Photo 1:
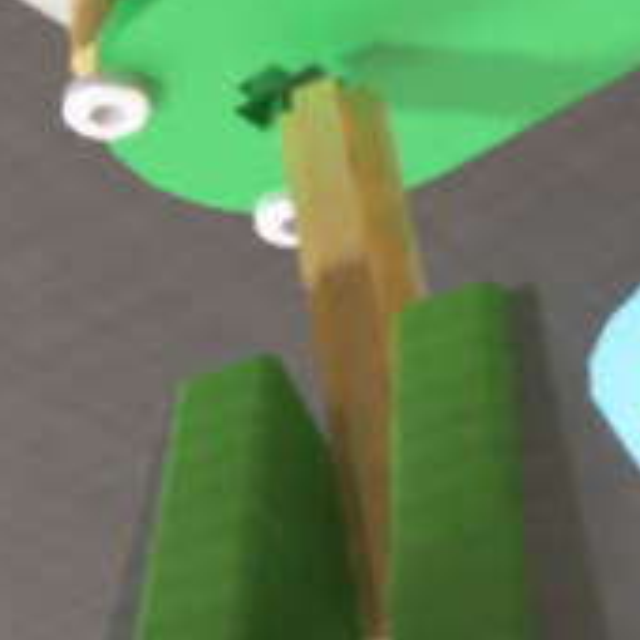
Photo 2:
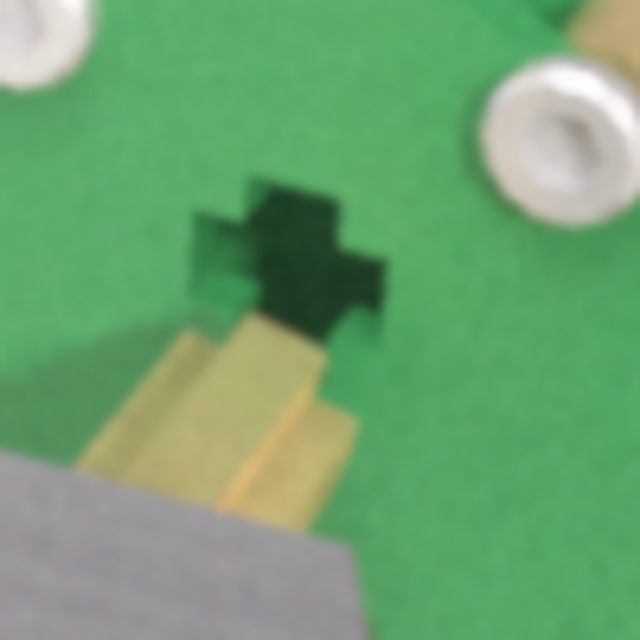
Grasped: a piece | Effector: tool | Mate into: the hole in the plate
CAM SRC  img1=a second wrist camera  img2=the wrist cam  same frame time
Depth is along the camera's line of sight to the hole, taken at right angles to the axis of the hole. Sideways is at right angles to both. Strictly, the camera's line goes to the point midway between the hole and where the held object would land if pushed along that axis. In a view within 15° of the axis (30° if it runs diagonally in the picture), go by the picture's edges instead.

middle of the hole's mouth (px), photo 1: (289, 97)
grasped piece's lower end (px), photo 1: (331, 109)
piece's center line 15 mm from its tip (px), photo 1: (365, 287)
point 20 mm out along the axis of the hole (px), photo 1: (324, 333)
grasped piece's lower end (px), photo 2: (259, 409)
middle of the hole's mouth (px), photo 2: (285, 279)
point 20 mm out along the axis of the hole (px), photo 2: (96, 509)
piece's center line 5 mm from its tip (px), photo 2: (214, 468)
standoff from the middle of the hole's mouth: 3.6 mm
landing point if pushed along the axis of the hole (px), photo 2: (289, 370)
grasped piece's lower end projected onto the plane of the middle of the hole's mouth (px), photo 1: (325, 71)

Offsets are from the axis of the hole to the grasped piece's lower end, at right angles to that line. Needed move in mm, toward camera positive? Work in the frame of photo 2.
3.2 mm

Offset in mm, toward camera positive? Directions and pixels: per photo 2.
-3.2 mm

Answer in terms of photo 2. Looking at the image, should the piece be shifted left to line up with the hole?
Yes

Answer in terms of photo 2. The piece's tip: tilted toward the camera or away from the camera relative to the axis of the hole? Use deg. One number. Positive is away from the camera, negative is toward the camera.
-1

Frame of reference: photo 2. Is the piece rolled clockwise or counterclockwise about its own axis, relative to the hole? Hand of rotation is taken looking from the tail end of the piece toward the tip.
clockwise

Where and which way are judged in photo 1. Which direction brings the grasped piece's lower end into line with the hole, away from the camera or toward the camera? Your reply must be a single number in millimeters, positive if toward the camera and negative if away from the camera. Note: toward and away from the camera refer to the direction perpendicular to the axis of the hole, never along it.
-2.6

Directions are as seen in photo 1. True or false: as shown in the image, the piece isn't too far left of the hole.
True

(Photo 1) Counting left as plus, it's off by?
-3.0 mm
